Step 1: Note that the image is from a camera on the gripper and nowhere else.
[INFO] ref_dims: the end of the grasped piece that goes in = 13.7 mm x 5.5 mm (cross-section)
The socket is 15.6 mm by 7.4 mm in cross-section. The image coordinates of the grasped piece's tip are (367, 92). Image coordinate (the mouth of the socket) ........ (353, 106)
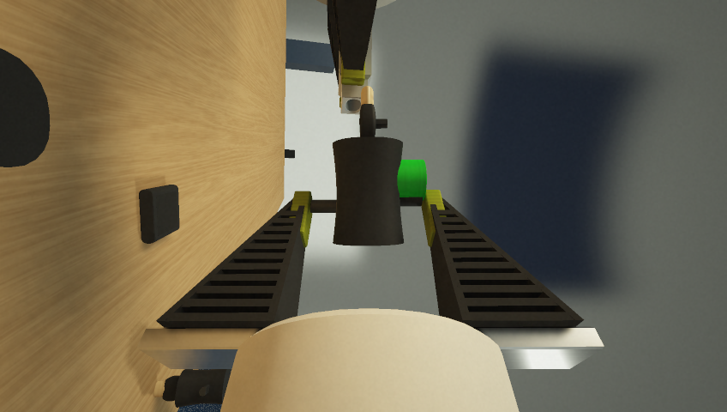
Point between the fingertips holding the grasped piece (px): (367, 198)
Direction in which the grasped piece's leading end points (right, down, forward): [-0.01, -1.00, 0.03]
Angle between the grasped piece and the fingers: 41.8°
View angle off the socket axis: 67.1°
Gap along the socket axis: 0.5 mm
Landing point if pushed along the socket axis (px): (367, 91)
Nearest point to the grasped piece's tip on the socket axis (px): (353, 107)
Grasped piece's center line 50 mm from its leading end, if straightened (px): (365, 205)

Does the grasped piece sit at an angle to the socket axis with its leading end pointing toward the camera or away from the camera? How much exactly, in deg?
Toward, 3.3°

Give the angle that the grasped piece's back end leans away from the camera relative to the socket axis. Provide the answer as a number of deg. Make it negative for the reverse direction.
3.3

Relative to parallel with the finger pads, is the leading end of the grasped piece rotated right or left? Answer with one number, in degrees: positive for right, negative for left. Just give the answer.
0.0

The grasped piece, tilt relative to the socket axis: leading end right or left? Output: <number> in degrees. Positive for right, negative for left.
-1.3

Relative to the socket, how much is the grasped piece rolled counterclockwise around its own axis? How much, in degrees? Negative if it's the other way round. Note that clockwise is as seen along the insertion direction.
6.2

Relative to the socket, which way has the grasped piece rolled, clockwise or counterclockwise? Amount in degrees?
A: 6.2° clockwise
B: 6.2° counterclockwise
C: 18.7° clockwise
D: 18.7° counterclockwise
B

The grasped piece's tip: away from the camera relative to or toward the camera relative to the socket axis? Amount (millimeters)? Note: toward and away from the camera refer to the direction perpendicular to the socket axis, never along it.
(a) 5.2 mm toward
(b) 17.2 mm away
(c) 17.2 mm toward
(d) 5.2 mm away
c

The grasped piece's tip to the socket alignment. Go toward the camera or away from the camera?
Away
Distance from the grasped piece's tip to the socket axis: 18.4 mm
